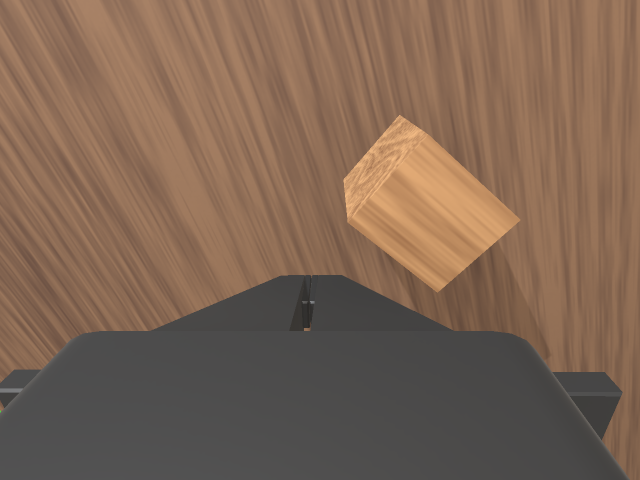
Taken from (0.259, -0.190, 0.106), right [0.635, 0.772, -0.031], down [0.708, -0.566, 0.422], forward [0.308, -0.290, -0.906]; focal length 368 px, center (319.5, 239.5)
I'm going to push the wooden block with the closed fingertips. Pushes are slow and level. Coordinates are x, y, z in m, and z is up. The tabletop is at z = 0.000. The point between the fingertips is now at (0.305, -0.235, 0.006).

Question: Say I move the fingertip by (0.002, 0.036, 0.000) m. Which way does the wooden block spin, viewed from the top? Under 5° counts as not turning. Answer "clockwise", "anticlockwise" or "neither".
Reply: anticlockwise
